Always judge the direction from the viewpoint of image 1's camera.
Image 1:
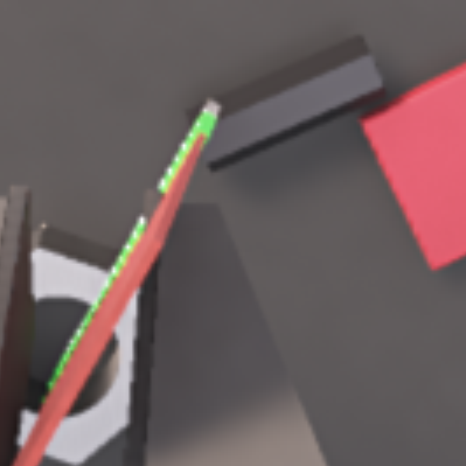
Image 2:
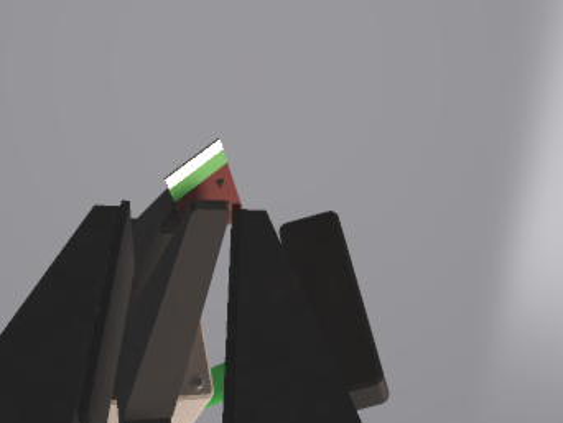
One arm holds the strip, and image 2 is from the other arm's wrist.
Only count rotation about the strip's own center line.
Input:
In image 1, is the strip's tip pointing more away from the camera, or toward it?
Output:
Away
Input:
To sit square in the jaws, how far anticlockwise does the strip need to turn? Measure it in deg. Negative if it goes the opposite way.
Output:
+28
